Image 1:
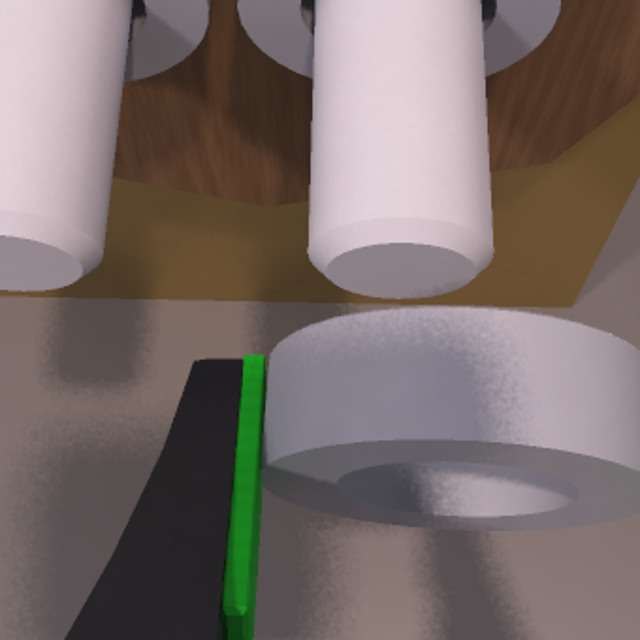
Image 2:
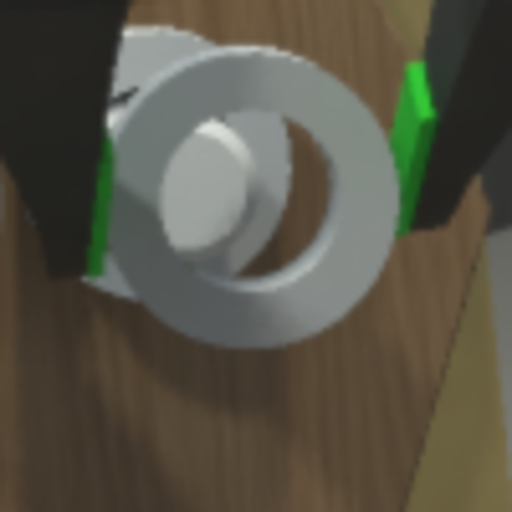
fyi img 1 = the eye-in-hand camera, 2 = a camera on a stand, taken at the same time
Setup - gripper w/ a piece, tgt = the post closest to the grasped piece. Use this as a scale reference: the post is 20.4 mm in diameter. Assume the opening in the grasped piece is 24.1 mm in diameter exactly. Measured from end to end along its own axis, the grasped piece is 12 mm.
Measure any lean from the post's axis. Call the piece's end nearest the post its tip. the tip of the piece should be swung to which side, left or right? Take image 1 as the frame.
left
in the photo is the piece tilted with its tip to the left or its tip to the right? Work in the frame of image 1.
right
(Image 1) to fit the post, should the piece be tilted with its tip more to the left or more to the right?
left
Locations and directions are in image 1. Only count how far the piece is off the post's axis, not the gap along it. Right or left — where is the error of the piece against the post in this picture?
Right
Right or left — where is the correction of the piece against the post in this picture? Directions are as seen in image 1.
Left
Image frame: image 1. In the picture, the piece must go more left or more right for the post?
More left
